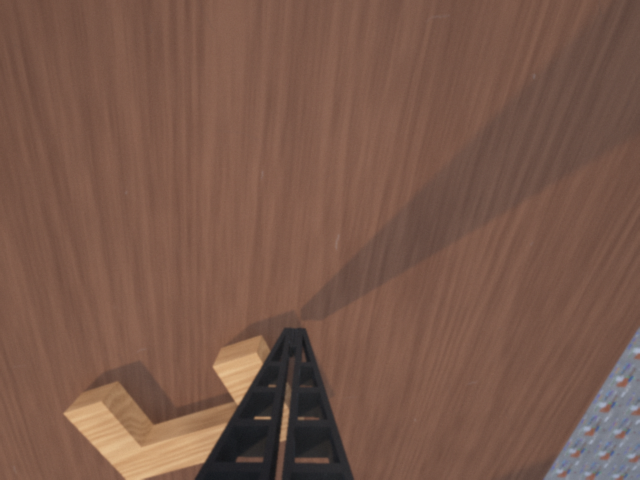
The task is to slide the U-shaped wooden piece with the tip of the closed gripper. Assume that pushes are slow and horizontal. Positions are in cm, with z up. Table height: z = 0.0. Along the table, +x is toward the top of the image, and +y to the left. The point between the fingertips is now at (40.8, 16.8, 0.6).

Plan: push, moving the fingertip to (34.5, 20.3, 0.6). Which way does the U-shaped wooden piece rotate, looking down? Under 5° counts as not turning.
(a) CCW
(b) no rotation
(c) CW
c

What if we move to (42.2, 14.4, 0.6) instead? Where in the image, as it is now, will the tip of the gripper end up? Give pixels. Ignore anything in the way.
(340, 310)
